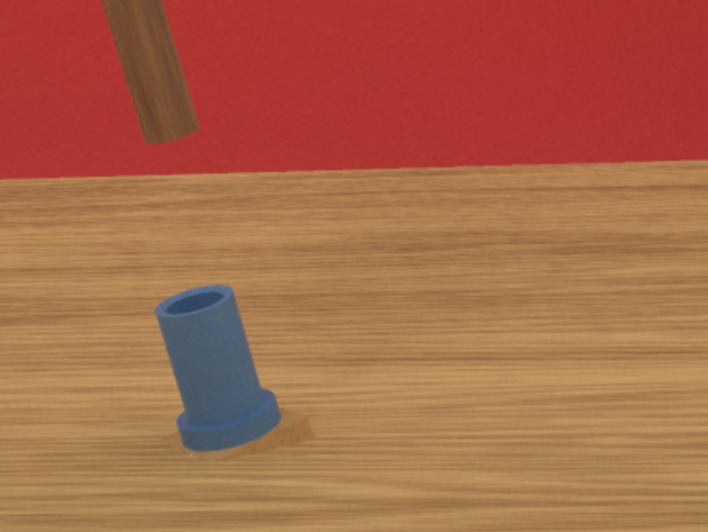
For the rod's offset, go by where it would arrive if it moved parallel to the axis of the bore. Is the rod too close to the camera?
No.
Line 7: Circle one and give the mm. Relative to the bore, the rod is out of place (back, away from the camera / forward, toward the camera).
Back, away from the camera, 4 mm
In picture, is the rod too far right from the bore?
Yes
